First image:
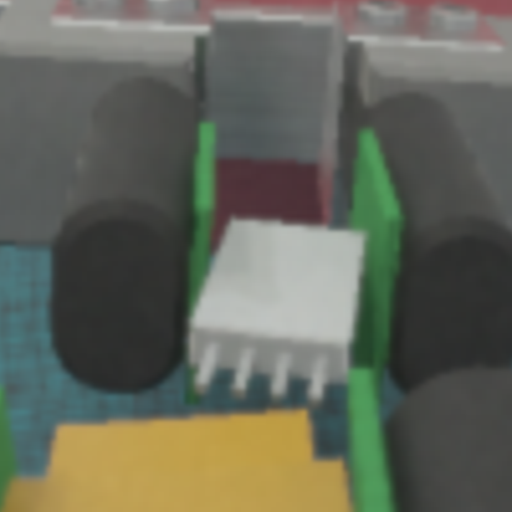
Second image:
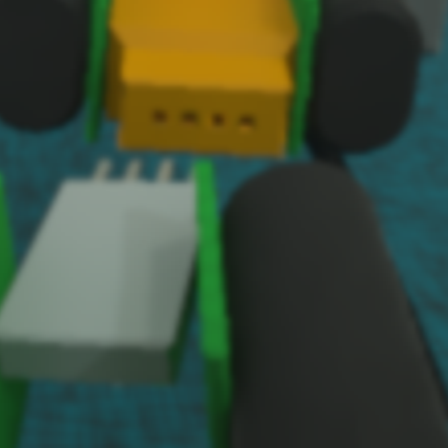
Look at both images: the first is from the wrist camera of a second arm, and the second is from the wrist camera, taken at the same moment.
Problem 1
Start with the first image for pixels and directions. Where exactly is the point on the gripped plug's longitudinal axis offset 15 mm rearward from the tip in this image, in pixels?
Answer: (282,299)
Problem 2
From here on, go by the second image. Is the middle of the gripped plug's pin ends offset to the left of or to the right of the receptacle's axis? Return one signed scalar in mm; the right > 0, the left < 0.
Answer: -4.4
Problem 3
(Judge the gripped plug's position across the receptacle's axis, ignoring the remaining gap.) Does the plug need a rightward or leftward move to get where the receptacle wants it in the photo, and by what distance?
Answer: Rightward, 4.4 mm
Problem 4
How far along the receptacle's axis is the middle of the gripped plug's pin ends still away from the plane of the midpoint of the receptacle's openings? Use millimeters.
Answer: 8.6 mm
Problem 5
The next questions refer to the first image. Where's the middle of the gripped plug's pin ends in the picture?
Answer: (257,395)
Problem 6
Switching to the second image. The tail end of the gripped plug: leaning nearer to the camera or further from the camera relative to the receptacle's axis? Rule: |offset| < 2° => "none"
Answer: none
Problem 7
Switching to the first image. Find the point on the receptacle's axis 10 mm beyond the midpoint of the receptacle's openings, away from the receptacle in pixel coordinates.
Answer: (191,388)
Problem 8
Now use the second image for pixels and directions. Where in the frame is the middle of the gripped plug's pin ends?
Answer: (152,165)
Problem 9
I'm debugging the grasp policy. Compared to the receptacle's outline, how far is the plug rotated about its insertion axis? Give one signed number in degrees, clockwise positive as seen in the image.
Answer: -8°
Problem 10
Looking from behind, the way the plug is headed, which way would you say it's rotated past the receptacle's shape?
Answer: Counterclockwise.
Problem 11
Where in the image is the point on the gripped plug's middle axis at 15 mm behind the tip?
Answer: (116,266)
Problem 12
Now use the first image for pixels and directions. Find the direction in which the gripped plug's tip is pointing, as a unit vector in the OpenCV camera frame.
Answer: [-0.13, 0.29, -0.95]
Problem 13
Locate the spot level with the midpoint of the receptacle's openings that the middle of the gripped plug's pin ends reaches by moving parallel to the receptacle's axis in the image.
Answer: (260,462)
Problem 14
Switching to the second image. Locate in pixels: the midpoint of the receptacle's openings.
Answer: (203,120)
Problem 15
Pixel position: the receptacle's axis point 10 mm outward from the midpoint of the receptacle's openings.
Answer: (207,176)
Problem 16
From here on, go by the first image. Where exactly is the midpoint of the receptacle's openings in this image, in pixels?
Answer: (187,466)
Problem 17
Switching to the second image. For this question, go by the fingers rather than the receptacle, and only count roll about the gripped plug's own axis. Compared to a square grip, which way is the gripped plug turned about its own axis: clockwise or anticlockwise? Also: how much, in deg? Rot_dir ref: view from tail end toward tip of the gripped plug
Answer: 0°
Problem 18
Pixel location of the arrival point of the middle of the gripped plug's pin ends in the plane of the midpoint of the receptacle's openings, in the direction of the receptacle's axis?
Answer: (153,118)
